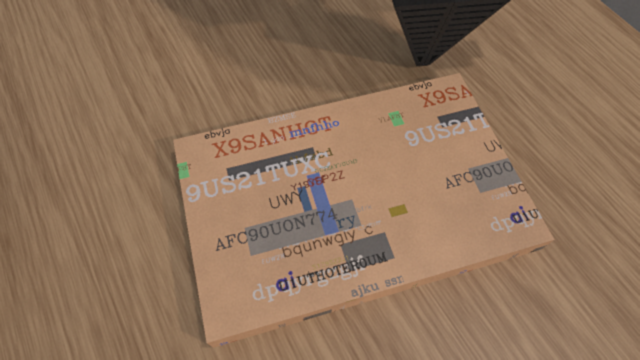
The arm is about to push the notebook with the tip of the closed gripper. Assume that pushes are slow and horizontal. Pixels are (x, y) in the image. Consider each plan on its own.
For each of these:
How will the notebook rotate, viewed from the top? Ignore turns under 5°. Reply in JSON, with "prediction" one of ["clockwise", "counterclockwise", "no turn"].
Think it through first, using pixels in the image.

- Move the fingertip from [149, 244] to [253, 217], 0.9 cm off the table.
Center of mass: [352, 193]
The line of the push goes through the center of mass.
That leaves almost no lever to turn it.
Answer: {"prediction": "no turn"}

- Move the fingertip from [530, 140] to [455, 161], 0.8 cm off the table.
Center of mass: [352, 193]
Looking along the push, its line passes 0.1 cm right of the center of mass.
That leaves almost no lever to turn it.
Answer: {"prediction": "no turn"}

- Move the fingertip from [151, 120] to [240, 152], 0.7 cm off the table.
Center of mass: [352, 193]
The line of the push goes through the center of mass.
The fingertip meets that side 52° from head-on, so it slides along it, and the force ends up right of the center of mass.
That turns it counterclockwise.
Answer: {"prediction": "counterclockwise"}

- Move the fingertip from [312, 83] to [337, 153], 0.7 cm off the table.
Center of mass: [352, 193]
The line of the push goes through the center of mass.
That leaves almost no lever to turn it.
Answer: {"prediction": "no turn"}
